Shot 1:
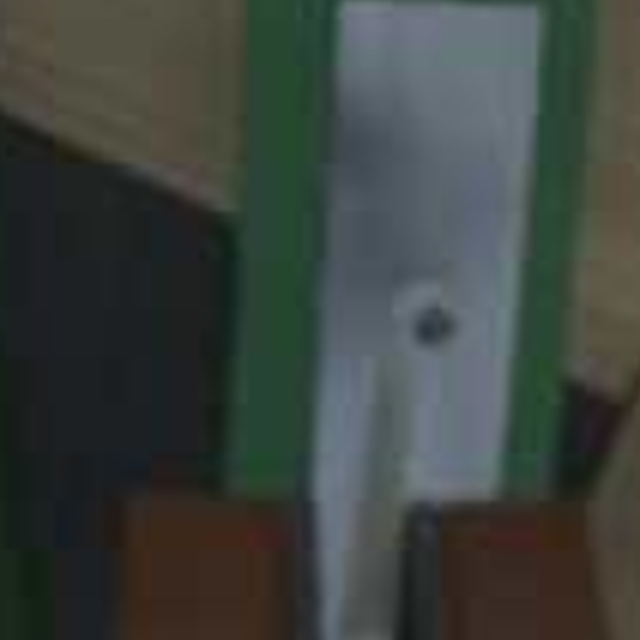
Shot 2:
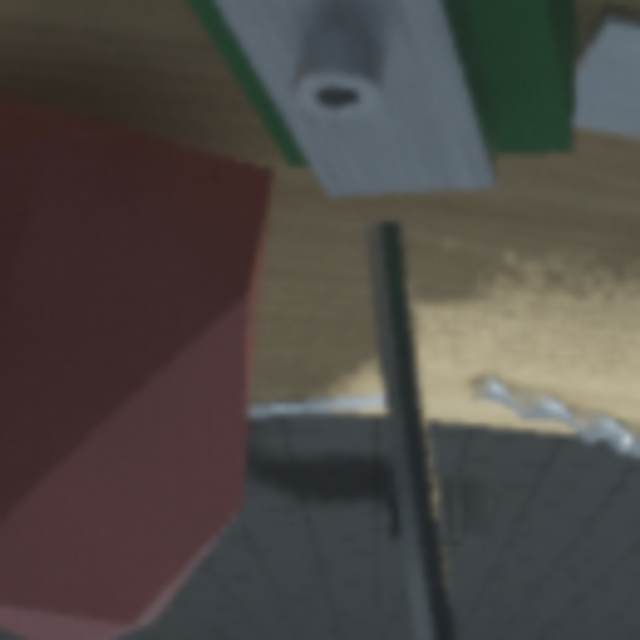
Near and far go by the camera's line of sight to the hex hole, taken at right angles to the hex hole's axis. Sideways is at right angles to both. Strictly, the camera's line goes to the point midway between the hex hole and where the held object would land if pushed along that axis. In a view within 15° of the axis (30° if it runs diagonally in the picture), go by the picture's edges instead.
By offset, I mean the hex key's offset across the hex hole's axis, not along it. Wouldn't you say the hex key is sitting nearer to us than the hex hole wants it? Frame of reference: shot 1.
Yes
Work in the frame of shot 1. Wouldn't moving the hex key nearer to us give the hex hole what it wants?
No
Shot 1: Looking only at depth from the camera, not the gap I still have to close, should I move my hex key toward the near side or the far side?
Toward the far side.
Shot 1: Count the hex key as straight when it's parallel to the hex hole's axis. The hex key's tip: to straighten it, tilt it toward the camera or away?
Toward, by 6°.
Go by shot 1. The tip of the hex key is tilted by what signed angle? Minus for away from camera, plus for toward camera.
-6°
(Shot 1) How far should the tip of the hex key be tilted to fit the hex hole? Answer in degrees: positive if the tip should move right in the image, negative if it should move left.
-7°
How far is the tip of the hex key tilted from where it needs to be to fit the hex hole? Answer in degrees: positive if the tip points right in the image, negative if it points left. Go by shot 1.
+7°
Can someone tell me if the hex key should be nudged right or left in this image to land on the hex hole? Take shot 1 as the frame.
It should be nudged right.
